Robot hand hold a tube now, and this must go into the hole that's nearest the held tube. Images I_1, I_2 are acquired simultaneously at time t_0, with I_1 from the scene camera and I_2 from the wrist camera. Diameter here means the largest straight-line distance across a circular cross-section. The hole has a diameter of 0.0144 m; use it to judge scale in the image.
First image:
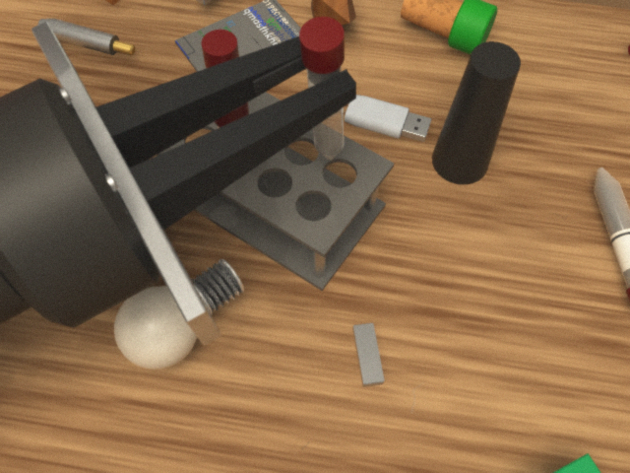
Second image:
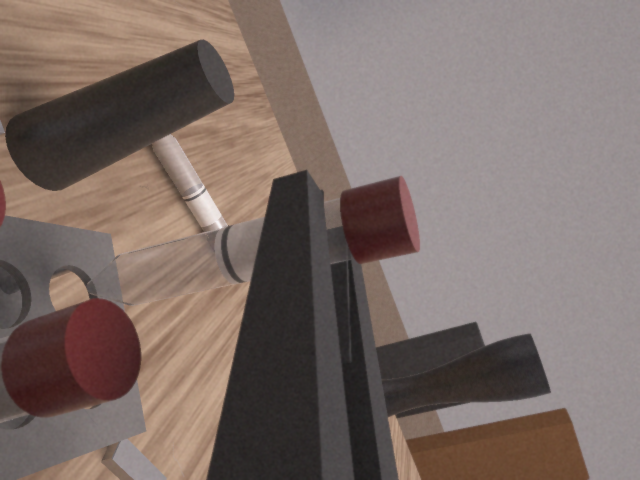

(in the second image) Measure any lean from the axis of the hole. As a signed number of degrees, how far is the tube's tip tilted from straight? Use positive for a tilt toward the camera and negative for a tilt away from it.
-3°
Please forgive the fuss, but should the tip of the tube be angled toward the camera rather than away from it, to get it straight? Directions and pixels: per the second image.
Yes
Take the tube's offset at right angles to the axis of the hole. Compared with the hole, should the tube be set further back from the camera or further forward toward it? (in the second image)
Further back
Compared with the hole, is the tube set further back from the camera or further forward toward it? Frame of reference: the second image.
Further forward
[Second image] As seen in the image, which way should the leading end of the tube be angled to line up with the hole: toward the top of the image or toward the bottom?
bottom
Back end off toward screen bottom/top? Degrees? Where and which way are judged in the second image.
Toward screen bottom, 5°
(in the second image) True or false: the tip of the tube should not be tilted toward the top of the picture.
True
